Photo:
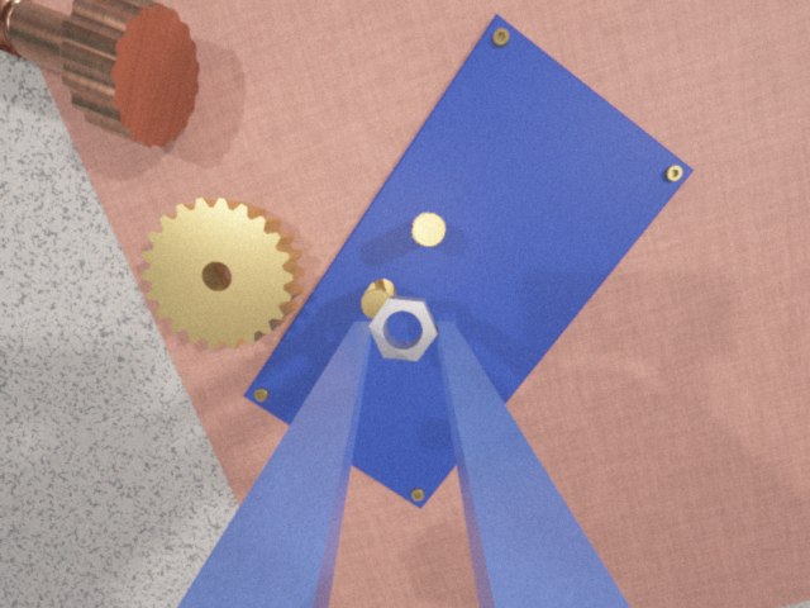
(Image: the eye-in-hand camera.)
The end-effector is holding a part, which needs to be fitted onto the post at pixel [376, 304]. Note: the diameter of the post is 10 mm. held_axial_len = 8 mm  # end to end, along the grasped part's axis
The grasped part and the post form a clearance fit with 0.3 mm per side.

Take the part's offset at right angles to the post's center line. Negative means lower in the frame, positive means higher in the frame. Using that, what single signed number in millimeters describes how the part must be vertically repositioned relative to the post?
+5 mm
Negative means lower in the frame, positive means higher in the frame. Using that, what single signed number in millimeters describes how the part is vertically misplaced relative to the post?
-5 mm
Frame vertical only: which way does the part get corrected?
Toward the top
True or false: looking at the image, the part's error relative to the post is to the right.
True
